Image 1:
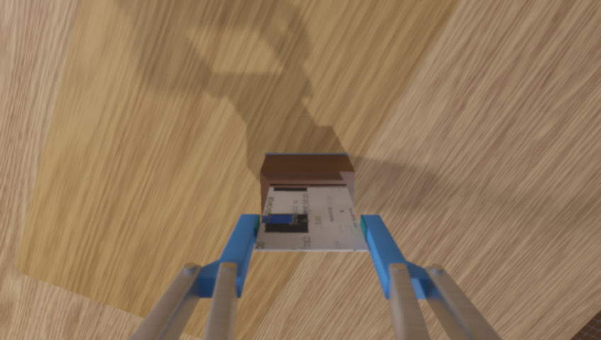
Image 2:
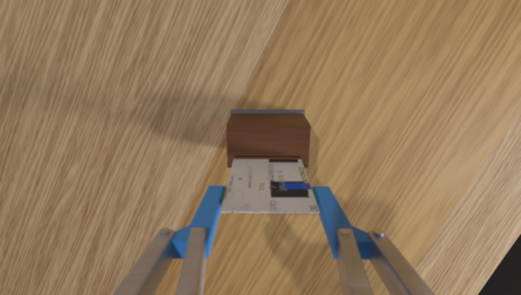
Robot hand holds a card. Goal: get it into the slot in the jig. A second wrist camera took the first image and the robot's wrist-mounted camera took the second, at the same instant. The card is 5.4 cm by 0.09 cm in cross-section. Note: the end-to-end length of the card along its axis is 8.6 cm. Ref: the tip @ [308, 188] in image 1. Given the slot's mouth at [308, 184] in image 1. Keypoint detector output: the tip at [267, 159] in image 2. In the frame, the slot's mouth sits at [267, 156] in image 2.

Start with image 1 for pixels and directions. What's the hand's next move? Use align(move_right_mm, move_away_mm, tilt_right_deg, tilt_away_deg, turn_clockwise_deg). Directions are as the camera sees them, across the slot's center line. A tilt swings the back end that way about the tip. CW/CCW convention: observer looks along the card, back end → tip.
align(-0.1, 0.1, 0, 0, 0)
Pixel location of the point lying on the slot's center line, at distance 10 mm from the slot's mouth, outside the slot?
[308, 189]
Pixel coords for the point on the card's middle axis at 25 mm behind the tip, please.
[309, 201]
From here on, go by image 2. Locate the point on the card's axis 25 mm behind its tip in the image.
[267, 171]
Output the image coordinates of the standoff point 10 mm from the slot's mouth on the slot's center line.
[267, 160]
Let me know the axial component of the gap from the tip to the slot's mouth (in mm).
7.0
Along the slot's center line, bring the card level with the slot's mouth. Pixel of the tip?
[267, 156]
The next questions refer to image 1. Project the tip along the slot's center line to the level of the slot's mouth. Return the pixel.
[308, 184]
